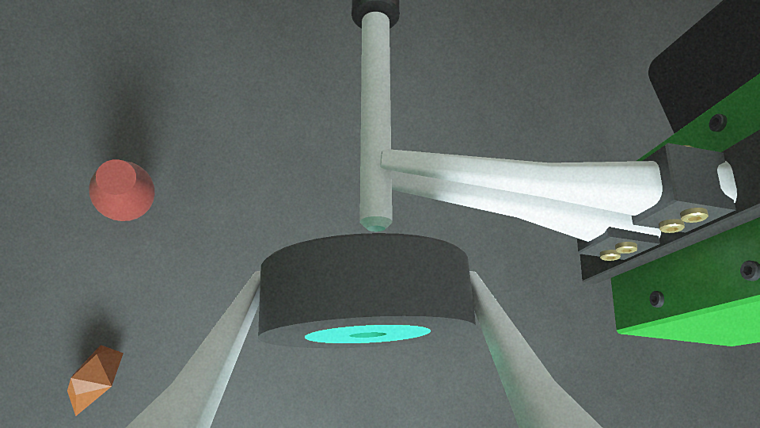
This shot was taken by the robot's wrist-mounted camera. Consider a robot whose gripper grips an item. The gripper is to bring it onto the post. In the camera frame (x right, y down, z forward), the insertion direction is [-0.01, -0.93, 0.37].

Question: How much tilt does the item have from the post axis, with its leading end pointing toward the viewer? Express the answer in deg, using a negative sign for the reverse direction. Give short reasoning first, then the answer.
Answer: Leading end at [365, 265]
10 mm back along its center line: [366, 305]
If it were straight, that would be at [364, 305]
The difference has a component of 0.0 px away from the viewer
At about 0.8 px/mm, that's 0.0 / 0.8 = 0.0 mm
Its rear end leans asin(0.0 / 10) = 0° that way
Answer: 0

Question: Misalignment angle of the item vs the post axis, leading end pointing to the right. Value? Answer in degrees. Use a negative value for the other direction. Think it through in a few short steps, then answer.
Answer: Leading end at [365, 265]
10 mm back along its center line: [366, 305]
If it were straight, that would be at [364, 305]
The difference has a component of 1.9 px to the right
At about 4.2 px/mm, that's 1.9 / 4.2 = 0.5 mm
Its rear end leans asin(0.5 / 10) = 3° that way, so its leading end points to the left
Answer: -3

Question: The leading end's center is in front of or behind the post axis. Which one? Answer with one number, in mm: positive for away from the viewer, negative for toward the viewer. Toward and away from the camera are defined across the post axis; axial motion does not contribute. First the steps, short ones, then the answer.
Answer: Leading end at [365, 265], post at [376, 228]
Gap along the axis ≈ 9.6 mm
Pushed straight on, it lands at [365, 228]
Its miss has a component of 0.6 px toward the viewer
Scale that way ≈ 1.31 px/mm
Offset = 0.6 / 1.31 = 0.5 mm
Answer: -0.5

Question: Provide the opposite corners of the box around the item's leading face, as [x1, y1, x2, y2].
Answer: [261, 231, 467, 288]

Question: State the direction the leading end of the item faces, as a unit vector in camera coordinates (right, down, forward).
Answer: [-0.05, -0.93, 0.37]

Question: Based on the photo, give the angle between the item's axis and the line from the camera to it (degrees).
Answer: 75

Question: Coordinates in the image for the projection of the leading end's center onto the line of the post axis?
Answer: [376, 265]
